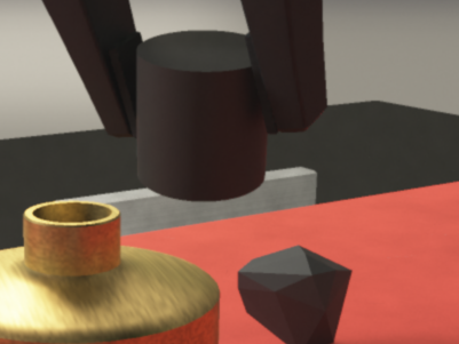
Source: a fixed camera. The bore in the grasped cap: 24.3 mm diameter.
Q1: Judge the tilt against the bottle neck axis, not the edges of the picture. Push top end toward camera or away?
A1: away
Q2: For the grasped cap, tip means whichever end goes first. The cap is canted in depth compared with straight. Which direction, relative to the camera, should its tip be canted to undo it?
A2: Toward the camera
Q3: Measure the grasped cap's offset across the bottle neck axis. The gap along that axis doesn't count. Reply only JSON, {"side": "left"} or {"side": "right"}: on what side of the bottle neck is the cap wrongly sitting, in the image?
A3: {"side": "right"}
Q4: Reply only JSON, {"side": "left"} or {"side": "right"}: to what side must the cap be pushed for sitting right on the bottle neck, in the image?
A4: {"side": "left"}
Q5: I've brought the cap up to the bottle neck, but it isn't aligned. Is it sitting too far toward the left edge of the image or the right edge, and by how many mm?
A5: The right edge, 29 mm
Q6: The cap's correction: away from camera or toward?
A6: Away from the camera.
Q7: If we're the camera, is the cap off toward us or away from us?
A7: toward us
